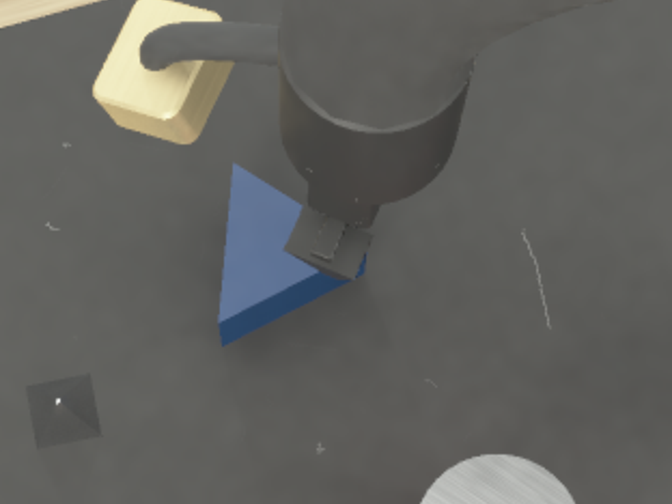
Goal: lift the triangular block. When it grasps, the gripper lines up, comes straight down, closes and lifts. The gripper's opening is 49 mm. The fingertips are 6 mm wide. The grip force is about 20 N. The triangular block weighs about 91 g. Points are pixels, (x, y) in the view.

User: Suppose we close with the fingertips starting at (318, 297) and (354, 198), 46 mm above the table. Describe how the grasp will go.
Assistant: The fingers miss it, and close on air.
